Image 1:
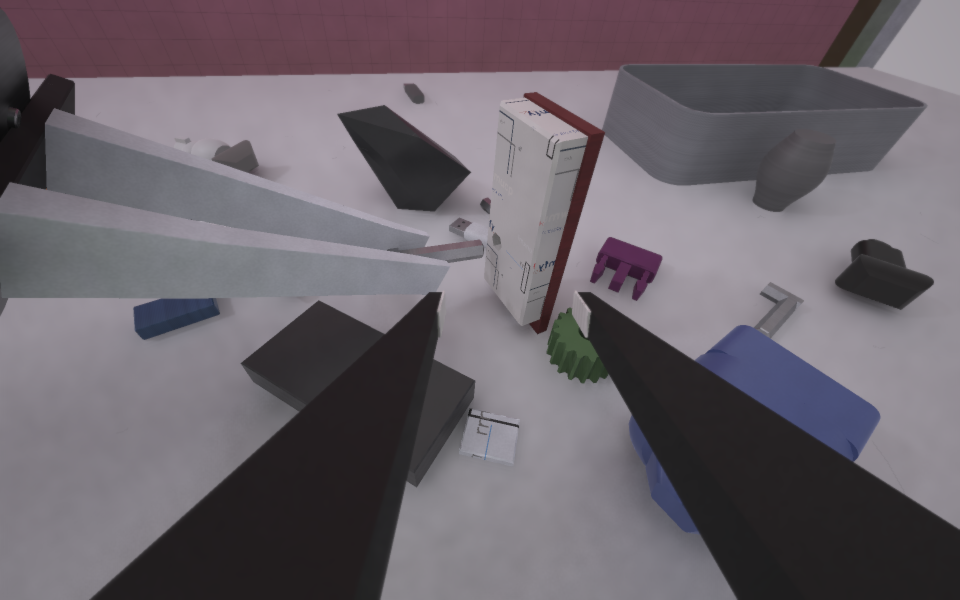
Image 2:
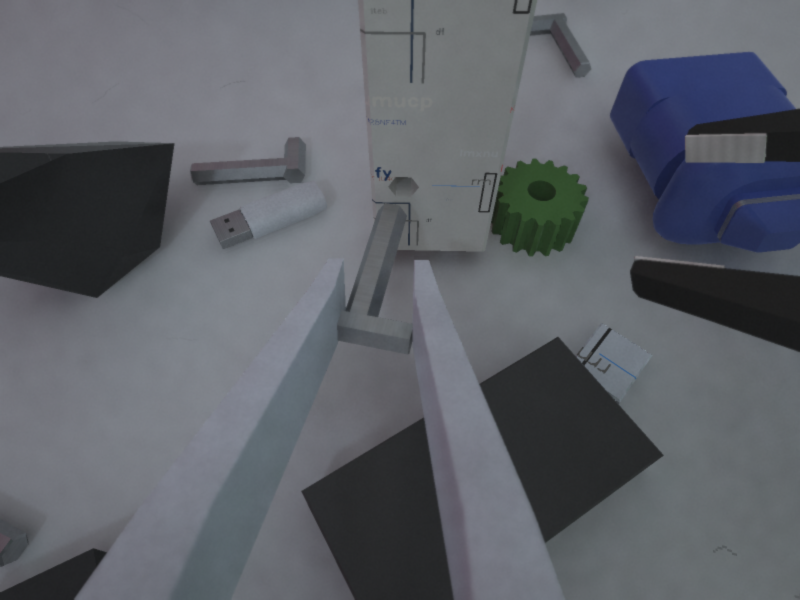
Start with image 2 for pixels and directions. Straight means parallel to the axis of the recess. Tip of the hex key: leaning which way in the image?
Right
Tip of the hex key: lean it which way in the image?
Left
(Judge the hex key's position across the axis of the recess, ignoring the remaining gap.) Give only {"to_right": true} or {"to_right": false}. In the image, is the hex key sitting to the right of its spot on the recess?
{"to_right": false}
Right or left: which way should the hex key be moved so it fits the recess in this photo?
right
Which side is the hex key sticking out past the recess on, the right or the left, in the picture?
left
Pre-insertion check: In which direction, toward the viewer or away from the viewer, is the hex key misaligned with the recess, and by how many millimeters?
Away from the viewer, 4.4 mm
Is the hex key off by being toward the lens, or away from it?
Away from the lens, 4.4 mm.
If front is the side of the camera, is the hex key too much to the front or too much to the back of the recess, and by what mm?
Too much to the back, 4.4 mm.
